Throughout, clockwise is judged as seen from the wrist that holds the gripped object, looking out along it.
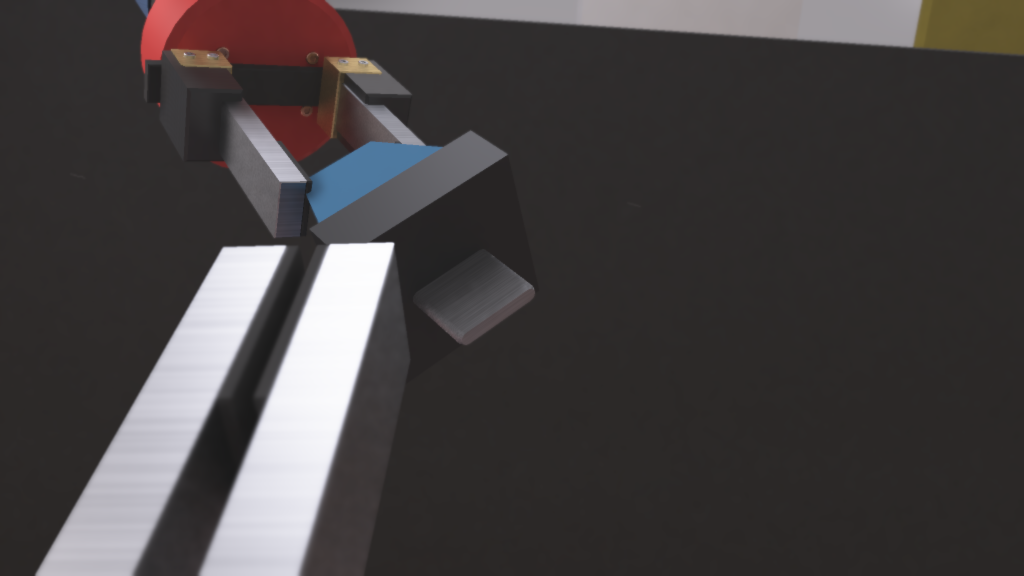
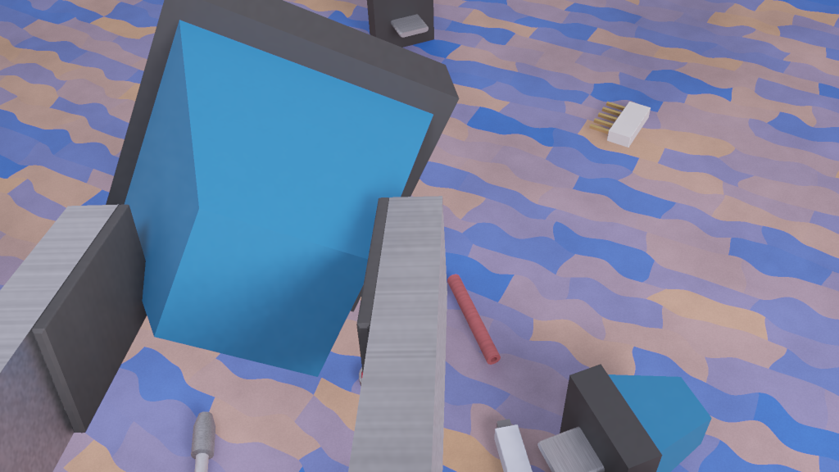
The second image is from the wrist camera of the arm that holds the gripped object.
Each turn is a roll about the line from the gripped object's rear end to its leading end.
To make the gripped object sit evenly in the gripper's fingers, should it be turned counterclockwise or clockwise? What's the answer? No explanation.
counterclockwise
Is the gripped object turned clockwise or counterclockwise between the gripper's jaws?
clockwise
